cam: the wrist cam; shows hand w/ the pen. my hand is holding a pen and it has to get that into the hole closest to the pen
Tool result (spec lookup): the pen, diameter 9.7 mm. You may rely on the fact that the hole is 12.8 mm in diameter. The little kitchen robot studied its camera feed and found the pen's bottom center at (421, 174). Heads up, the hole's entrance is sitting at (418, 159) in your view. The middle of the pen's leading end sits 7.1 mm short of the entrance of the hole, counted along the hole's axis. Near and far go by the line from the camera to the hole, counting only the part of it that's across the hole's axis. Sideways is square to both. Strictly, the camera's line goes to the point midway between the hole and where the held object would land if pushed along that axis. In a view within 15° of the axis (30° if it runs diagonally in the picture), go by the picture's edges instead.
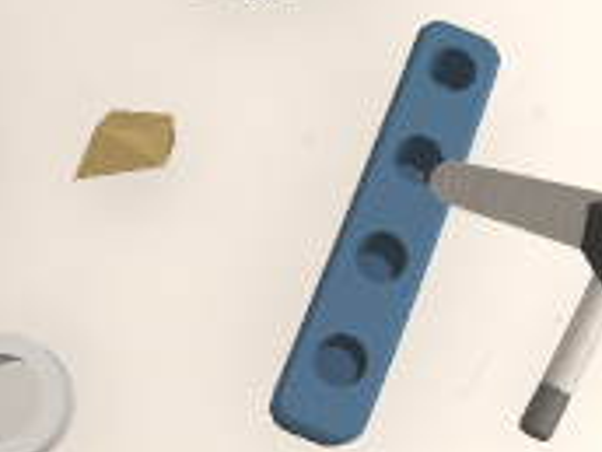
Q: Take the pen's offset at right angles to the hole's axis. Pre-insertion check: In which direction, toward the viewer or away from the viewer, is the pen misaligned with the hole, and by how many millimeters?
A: Toward the viewer, 5.7 mm
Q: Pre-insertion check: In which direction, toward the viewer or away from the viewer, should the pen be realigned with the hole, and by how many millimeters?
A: Away from the viewer, 5.7 mm
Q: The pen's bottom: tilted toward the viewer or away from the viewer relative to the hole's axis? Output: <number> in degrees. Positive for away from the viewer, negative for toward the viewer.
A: 16
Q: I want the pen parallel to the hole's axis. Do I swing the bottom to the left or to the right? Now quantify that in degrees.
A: right, 19 deg
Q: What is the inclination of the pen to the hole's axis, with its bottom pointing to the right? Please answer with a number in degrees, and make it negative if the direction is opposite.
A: -19
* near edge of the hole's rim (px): (406, 180)
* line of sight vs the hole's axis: 21 deg
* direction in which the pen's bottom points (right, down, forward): [-0.17, -0.13, 0.98]
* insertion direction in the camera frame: [-0.03, 0.26, 0.97]
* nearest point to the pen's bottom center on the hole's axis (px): (423, 149)
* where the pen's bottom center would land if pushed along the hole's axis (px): (416, 182)
